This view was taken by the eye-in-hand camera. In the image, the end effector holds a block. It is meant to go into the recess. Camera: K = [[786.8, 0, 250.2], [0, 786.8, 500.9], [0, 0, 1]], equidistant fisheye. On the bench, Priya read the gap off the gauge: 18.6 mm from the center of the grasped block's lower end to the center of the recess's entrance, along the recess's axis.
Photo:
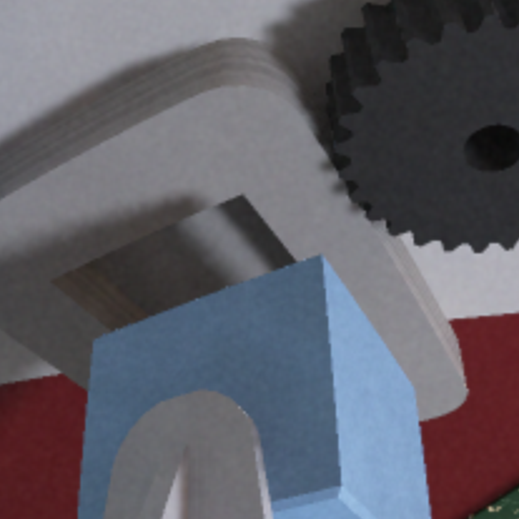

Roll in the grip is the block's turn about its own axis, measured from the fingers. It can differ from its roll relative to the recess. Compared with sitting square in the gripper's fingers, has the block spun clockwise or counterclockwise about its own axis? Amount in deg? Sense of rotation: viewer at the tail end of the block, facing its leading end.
2° counterclockwise
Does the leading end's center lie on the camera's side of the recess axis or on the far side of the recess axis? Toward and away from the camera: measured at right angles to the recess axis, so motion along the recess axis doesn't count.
camera's side
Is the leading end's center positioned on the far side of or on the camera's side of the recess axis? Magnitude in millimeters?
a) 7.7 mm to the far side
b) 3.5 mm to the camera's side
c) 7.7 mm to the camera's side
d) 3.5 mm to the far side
c
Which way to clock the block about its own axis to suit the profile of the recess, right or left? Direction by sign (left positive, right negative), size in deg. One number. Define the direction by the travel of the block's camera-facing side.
0
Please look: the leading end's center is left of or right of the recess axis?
right
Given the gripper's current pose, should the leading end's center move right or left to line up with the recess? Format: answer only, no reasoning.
left
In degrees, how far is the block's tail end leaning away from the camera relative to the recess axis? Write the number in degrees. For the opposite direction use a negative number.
0
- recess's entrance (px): (202, 301)
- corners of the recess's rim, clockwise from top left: (49, 281), (242, 193), (345, 324), (173, 381)
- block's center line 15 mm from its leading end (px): (264, 436)
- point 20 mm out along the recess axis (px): (200, 390)
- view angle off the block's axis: 55°
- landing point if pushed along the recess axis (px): (259, 274)
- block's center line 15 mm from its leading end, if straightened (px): (264, 436)
